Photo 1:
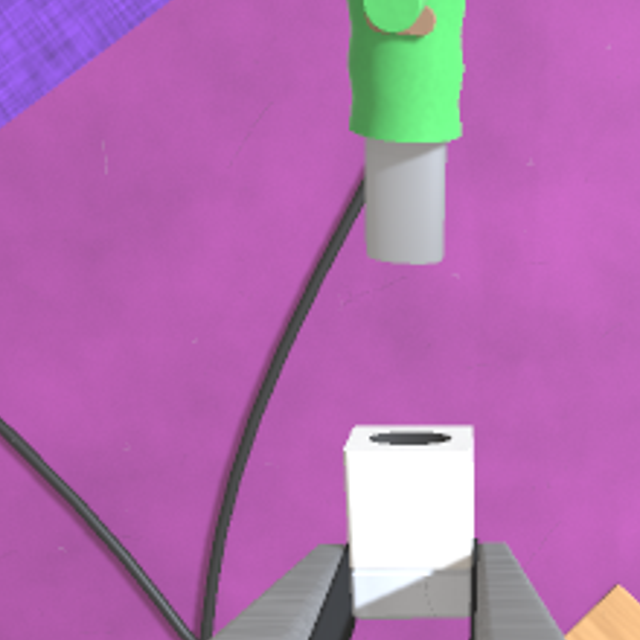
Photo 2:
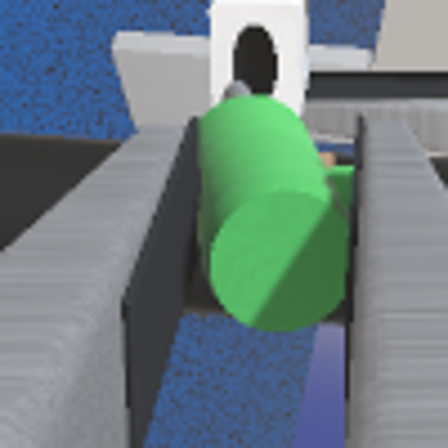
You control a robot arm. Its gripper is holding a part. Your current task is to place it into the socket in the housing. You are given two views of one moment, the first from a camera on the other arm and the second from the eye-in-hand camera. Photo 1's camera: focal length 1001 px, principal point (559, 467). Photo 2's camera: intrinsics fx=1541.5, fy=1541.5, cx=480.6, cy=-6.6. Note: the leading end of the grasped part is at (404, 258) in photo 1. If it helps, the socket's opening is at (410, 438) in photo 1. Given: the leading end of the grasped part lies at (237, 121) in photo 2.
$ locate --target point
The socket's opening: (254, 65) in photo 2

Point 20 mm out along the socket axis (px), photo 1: (405, 284)
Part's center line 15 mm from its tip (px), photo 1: (405, 131)
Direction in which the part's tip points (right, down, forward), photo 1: [-0.08, 0.87, 0.49]
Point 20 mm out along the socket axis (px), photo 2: (239, 113)
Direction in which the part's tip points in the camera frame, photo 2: [-0.23, -0.16, 0.96]
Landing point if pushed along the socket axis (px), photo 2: (255, 65)
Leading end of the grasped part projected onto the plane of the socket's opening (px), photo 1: (410, 438)
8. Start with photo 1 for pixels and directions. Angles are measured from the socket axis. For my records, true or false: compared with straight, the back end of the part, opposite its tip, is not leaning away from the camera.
True
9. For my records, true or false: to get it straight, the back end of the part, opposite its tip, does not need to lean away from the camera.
False
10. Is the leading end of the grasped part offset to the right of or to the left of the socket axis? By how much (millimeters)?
0.0 mm
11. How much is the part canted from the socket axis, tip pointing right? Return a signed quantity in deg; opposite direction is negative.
-2
